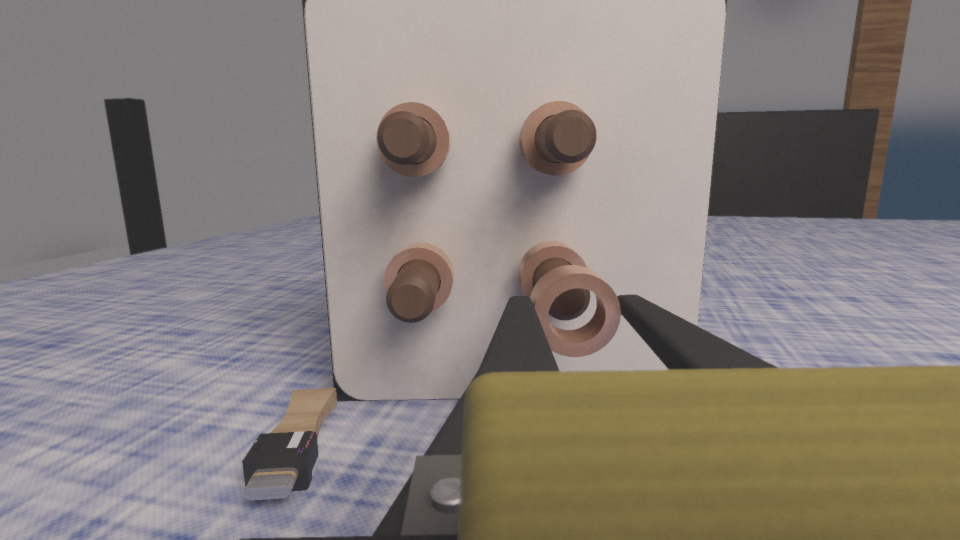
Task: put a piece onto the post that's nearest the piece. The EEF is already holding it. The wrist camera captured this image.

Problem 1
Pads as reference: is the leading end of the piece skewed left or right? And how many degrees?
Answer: 0 degrees
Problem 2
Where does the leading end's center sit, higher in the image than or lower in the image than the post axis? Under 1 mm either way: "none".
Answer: none
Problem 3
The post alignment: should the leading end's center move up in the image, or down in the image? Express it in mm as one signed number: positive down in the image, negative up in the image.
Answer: 0
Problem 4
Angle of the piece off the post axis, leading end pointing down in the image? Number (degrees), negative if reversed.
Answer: 0
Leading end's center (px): (569, 304)
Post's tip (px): (567, 299)
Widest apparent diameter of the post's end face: 35 px
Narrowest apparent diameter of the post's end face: 33 px
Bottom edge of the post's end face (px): (566, 316)
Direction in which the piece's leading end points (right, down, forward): [-0.02, -0.23, 0.97]
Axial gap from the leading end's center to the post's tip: 6 mm
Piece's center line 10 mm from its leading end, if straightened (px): (576, 315)
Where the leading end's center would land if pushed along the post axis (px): (566, 299)
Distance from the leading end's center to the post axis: 0 mm
